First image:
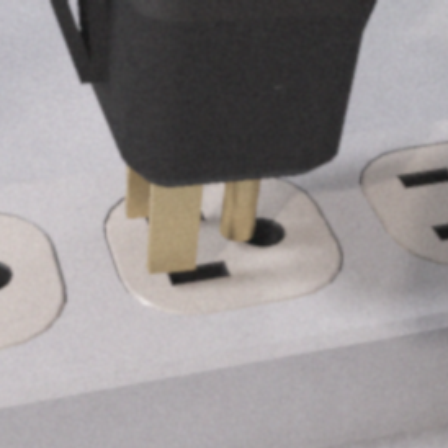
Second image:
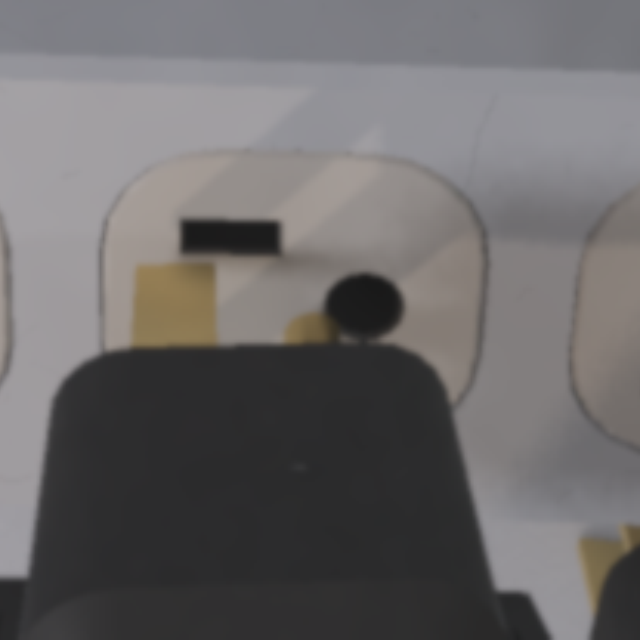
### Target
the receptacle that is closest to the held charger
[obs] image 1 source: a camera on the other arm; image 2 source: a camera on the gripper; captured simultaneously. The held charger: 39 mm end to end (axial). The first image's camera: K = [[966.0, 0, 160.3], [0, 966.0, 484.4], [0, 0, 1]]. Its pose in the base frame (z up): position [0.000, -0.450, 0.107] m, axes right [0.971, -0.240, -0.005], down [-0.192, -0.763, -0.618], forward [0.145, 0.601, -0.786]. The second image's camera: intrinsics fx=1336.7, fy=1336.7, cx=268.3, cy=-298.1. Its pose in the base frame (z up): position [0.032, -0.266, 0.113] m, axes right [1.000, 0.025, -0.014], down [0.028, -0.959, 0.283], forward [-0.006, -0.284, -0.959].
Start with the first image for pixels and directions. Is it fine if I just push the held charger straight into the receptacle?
Not yet. Swing the held charger's back end 3 deg left and 3 deg toward the camera, pivoting on its tip. Shift the held charger 3.7 mm right and 2.6 mm away from the camera. Then slide it straight in.
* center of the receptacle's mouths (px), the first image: (221, 238)
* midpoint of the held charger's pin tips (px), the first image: (195, 238)
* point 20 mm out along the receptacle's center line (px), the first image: (228, 107)
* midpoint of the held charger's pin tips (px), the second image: (239, 334)
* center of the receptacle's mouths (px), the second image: (292, 304)
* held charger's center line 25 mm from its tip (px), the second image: (252, 617)
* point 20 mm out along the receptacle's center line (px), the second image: (293, 516)
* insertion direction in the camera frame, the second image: [0.01, -0.28, 0.96]
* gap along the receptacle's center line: 1.9 mm
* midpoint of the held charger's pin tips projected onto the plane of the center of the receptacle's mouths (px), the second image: (239, 317)
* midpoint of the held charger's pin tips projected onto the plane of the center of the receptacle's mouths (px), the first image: (194, 249)
